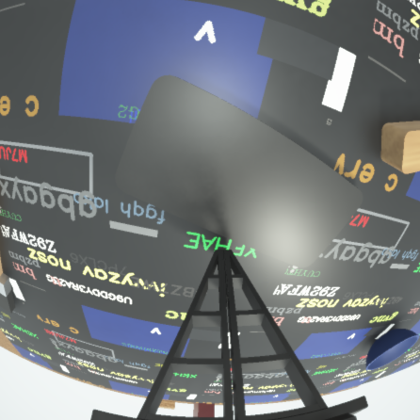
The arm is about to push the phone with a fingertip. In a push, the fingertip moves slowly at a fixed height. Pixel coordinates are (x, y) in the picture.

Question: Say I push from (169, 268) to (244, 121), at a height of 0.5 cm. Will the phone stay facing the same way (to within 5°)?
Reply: No
